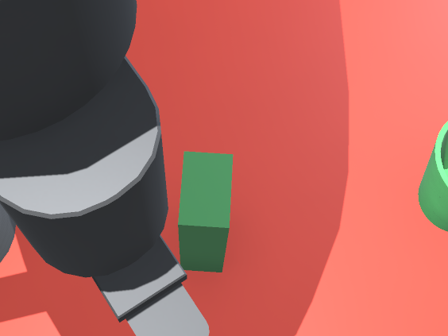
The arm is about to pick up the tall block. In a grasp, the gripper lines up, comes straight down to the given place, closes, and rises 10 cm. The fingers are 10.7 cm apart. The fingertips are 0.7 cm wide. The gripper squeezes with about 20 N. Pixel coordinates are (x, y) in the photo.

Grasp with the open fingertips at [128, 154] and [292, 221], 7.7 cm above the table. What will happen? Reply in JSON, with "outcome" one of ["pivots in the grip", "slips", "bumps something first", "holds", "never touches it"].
{"outcome": "holds"}
